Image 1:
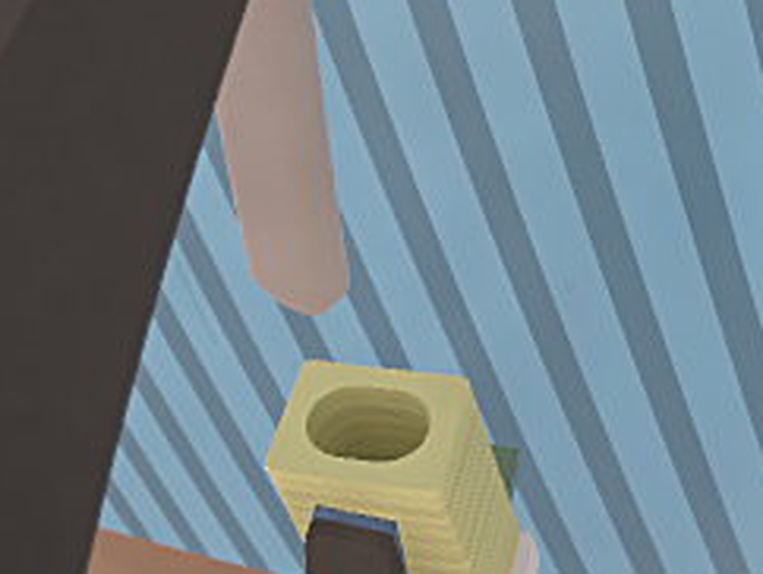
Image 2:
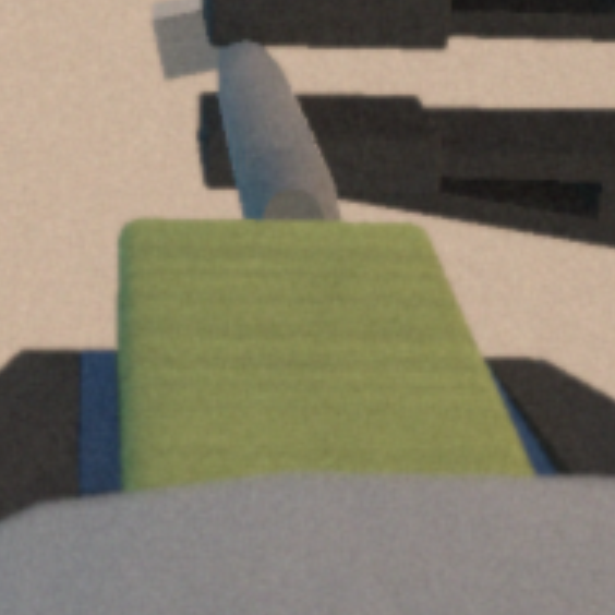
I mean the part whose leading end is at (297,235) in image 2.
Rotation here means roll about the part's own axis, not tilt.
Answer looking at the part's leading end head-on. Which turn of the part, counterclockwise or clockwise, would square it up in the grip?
Clockwise
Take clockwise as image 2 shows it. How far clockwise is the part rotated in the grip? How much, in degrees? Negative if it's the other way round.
-14
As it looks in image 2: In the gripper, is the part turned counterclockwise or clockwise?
Counterclockwise
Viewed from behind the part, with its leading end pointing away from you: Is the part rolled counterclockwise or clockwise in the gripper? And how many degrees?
Clockwise, 14°
